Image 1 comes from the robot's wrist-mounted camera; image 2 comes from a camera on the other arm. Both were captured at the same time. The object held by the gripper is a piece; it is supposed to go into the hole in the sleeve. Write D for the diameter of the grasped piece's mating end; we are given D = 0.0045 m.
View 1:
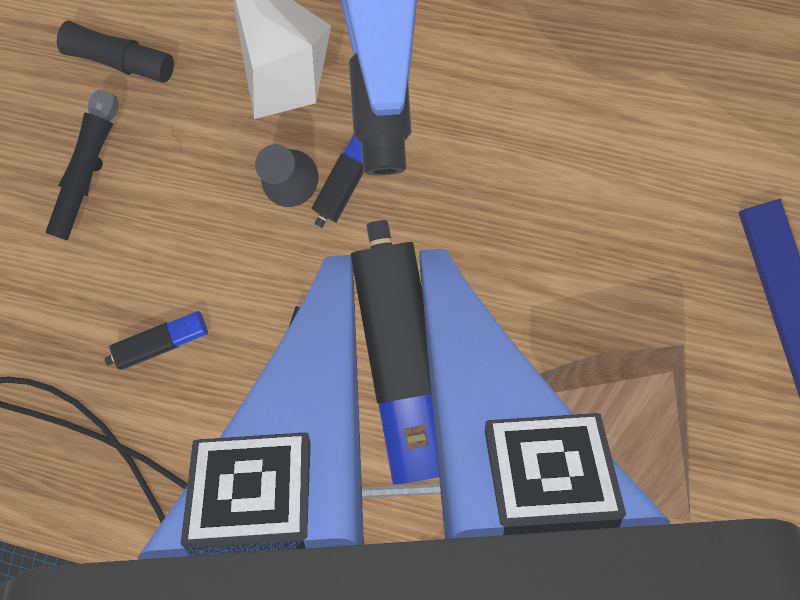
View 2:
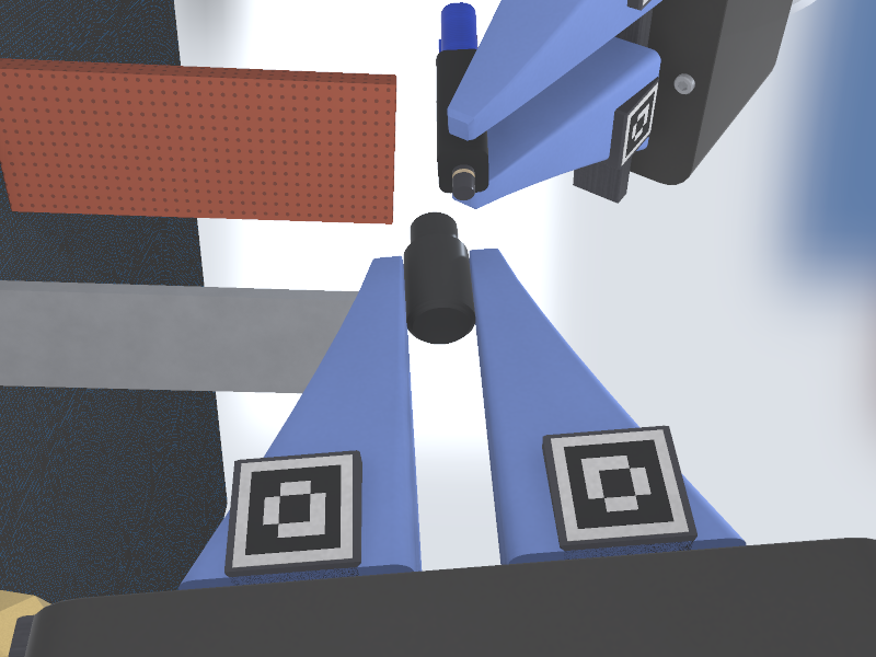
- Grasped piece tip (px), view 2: [463, 193]
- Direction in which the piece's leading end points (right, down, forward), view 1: [-0.18, -0.98, 0.08]
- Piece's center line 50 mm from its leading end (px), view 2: [458, 25]
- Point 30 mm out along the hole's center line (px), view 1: [394, 317]
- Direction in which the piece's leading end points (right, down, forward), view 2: [0.00, 0.85, -0.53]
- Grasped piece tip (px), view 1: [377, 222]
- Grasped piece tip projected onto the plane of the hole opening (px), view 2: [468, 233]
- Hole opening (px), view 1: [385, 171]
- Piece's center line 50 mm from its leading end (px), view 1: [423, 476]
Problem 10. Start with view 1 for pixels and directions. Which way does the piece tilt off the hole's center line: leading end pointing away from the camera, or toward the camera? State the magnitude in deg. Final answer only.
Away, 3°
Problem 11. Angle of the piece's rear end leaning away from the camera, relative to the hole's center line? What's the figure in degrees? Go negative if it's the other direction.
-3
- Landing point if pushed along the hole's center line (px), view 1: [373, 165]
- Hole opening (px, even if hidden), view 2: [433, 228]
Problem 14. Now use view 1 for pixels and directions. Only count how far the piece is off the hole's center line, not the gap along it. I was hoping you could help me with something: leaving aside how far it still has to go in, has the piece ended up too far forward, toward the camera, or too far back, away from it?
forward
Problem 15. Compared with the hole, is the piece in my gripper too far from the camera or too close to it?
It's too close to the camera.
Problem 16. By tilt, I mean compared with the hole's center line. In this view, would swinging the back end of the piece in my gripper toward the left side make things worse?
No
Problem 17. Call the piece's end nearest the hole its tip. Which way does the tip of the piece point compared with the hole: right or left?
Left
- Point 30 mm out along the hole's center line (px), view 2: [425, 127]
